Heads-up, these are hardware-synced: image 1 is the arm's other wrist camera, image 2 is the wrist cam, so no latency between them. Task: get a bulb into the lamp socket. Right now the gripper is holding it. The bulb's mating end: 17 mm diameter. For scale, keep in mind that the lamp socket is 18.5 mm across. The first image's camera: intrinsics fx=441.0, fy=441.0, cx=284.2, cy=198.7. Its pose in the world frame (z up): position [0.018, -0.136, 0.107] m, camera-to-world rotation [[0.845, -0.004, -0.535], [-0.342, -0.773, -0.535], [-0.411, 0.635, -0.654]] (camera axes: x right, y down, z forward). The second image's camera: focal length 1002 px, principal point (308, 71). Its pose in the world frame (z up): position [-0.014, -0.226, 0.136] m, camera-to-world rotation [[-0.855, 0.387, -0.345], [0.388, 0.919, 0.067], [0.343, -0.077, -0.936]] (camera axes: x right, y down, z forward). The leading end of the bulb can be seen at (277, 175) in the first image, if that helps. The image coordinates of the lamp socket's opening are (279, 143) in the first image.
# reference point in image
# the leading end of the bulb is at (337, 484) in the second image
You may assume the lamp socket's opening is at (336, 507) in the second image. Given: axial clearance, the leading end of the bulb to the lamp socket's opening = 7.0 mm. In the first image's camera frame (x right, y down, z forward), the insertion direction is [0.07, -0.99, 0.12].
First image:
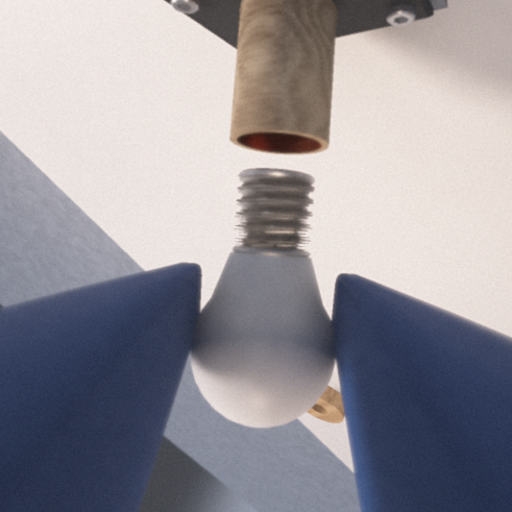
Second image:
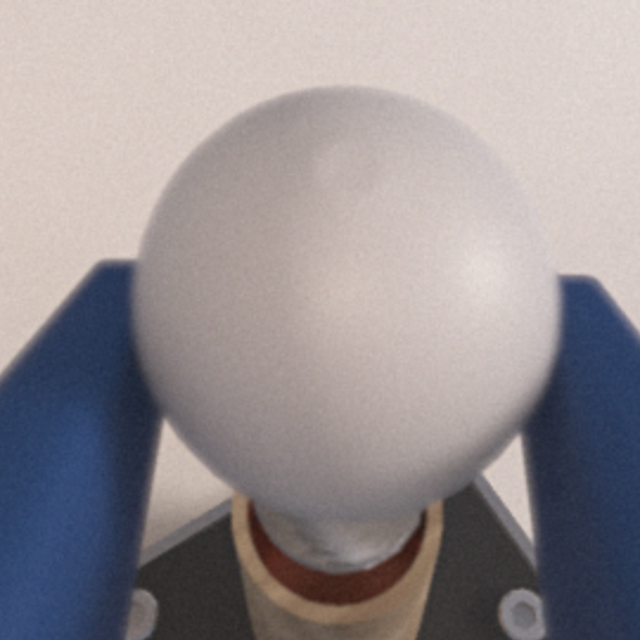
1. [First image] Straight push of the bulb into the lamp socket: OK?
Yes. It's lined up and straight, so push it straight in.
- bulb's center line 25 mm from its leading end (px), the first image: (267, 293)
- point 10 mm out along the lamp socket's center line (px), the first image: (276, 189)
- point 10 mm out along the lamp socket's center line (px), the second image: (337, 469)
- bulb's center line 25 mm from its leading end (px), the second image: (341, 363)
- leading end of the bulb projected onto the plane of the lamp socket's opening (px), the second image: (336, 510)
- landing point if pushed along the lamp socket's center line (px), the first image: (279, 143)
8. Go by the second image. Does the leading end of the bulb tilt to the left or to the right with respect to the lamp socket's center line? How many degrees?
0 degrees
